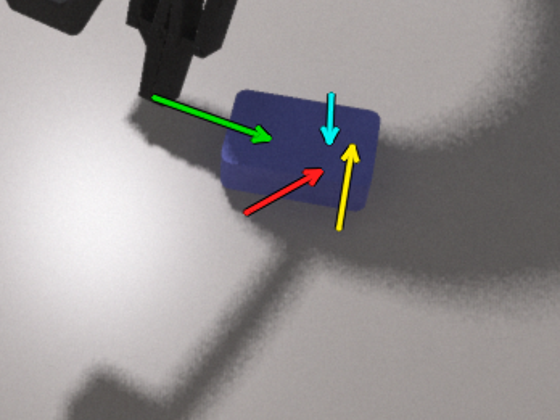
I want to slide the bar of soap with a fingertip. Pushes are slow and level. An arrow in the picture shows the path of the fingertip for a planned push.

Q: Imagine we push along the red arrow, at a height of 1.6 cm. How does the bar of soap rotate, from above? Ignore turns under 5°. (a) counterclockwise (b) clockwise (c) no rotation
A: a
